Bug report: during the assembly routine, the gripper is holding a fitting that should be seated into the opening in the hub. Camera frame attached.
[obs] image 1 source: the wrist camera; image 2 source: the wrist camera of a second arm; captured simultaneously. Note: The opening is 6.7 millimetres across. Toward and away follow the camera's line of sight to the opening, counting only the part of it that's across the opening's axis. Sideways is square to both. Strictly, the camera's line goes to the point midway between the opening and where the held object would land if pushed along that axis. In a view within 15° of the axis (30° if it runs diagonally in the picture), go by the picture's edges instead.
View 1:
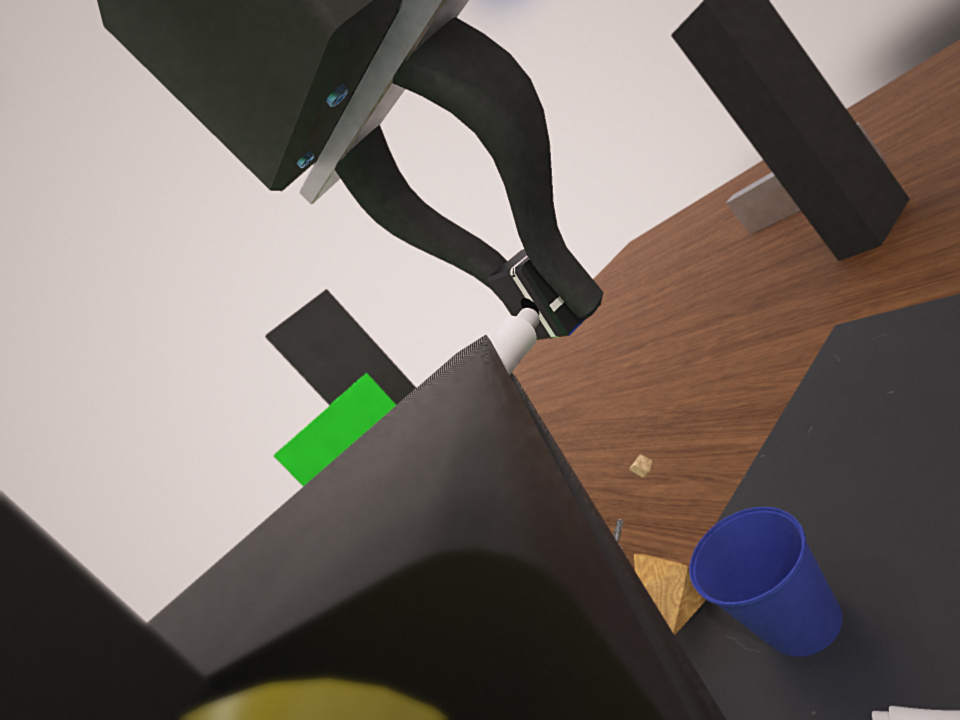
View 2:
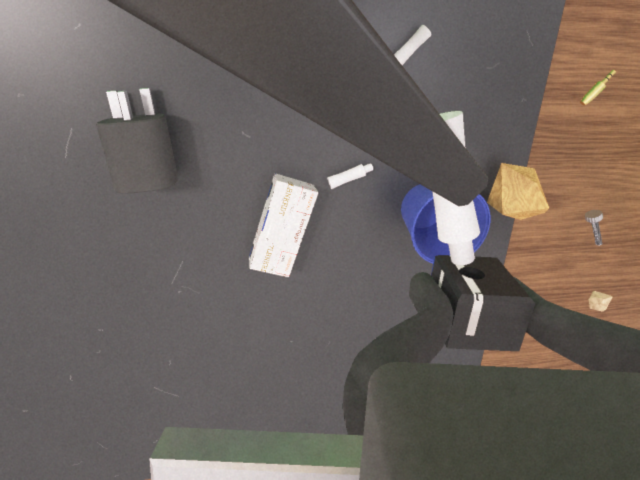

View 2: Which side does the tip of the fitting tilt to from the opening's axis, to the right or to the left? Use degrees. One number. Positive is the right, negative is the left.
18

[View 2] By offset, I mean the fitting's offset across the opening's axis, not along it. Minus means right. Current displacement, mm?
2.9 mm

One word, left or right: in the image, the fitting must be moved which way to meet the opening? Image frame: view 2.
right

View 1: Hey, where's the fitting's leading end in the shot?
(529, 316)

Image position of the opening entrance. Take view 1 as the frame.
(529, 307)

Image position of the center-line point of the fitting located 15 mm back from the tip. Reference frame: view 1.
(505, 349)

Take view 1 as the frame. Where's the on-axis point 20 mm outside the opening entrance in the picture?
(480, 352)

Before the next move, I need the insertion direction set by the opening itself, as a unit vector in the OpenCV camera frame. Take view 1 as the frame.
[0.68, -0.61, 0.40]

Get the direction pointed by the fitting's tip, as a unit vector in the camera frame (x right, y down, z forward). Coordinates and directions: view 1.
[0.46, -0.60, 0.65]

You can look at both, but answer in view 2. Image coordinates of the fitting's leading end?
(463, 259)

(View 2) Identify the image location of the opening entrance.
(471, 272)

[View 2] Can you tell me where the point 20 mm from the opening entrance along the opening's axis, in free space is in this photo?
(489, 202)

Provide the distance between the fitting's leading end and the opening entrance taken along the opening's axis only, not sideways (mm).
3.3 mm

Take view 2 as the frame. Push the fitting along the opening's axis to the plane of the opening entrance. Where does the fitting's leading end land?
(460, 270)

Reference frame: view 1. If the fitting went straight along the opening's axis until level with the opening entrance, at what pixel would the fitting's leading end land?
(537, 309)

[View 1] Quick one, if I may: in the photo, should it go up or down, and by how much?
Up, 1.8 mm

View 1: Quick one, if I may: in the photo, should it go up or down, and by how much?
Up, 1.8 mm
